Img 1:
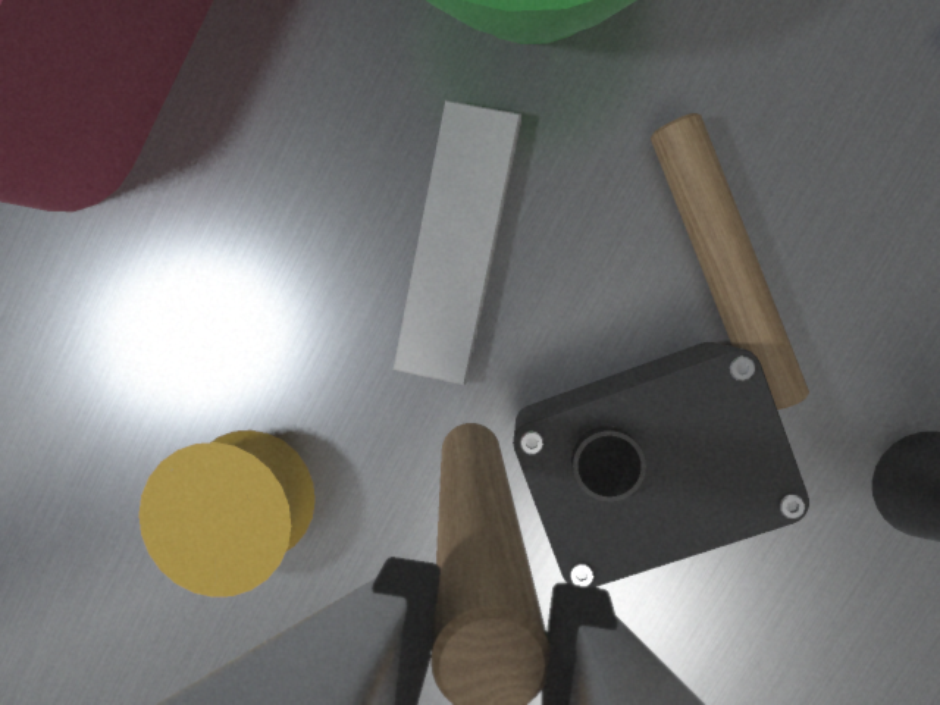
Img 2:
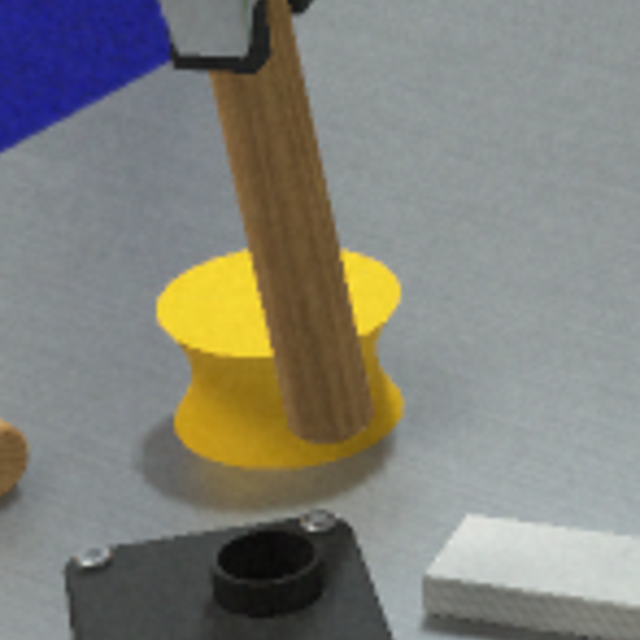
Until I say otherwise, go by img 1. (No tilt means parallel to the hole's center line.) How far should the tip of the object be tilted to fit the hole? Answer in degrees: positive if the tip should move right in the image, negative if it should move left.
+7°
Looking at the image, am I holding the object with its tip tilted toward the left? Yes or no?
Yes
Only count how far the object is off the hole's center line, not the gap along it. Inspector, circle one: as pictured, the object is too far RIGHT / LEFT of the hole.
Left
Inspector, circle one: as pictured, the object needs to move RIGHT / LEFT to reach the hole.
Right
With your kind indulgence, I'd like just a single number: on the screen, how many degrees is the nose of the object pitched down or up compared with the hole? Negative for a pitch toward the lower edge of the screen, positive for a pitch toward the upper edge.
+5°
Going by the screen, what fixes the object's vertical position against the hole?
Bring it lower
